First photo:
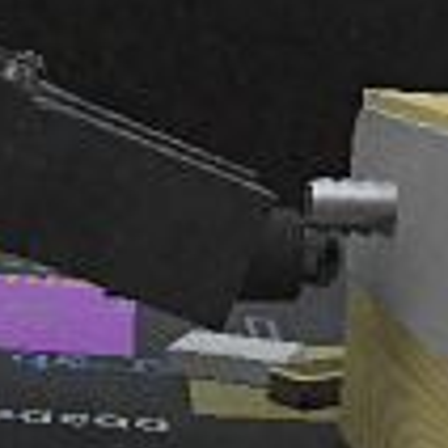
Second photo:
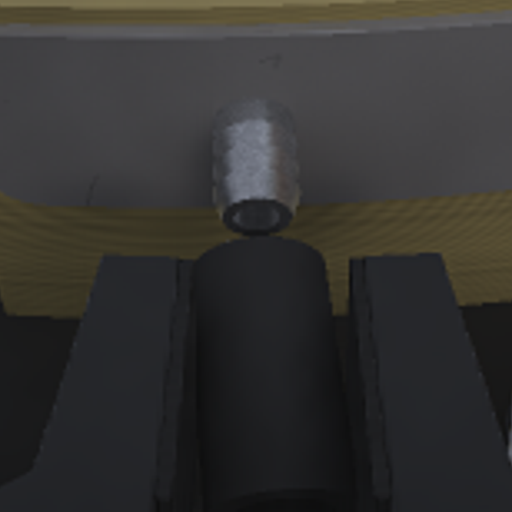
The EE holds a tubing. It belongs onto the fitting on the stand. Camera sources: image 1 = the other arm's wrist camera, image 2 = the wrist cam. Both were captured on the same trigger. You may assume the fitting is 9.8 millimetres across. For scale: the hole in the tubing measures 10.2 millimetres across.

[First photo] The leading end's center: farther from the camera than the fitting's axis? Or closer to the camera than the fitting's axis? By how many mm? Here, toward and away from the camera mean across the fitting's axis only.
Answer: farther, 1.3 mm

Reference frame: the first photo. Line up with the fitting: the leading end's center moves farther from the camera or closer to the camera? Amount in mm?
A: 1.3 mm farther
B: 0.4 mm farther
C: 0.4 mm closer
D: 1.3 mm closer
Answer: D

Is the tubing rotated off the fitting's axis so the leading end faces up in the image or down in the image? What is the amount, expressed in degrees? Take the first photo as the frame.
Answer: up, 1 degree

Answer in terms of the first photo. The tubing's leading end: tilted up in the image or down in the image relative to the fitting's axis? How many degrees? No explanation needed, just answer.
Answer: up, 1 degree
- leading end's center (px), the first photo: (295, 256)
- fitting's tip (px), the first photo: (308, 205)
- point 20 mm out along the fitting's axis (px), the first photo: (187, 198)
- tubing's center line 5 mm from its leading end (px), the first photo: (265, 255)
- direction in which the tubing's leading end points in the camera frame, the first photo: [0.96, 0.05, 0.28]
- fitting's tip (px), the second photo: (257, 217)
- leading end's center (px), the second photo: (258, 270)
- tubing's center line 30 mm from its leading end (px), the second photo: (281, 504)
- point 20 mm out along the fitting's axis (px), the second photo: (263, 371)
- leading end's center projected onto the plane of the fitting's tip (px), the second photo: (257, 260)
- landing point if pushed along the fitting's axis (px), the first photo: (304, 256)
